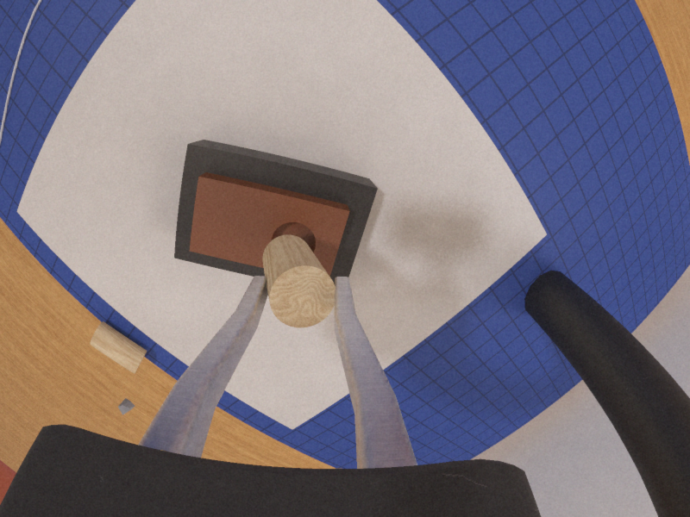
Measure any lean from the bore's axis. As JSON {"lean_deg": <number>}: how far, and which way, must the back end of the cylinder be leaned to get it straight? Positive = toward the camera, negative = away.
{"lean_deg": -9}

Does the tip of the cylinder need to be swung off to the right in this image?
Yes.

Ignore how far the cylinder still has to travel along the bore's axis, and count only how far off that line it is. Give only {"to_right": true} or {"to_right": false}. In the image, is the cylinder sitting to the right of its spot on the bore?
{"to_right": false}

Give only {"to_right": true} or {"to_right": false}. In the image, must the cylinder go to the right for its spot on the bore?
{"to_right": true}
